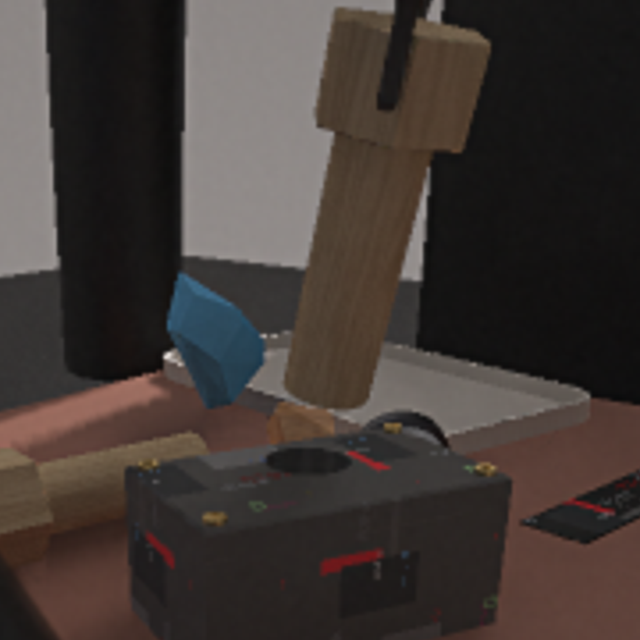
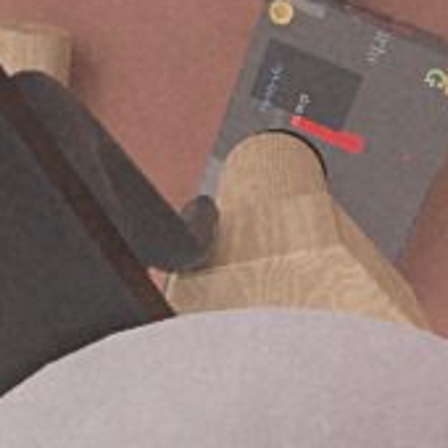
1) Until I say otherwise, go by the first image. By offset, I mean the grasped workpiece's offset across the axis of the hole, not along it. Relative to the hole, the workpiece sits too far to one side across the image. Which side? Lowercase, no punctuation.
right

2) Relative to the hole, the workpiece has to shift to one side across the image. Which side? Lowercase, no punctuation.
left

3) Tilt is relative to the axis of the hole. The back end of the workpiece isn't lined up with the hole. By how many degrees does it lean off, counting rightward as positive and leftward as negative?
+10°

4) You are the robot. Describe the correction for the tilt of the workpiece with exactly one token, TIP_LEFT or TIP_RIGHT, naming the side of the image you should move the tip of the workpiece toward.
TIP_RIGHT

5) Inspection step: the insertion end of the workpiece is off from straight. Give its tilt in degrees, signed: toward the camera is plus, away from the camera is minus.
-10°
